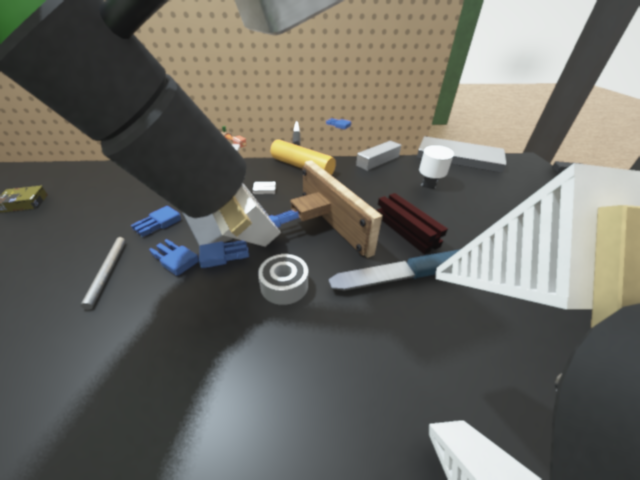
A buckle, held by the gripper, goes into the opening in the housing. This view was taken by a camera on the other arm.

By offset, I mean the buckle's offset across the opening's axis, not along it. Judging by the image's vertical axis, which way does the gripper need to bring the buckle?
Up
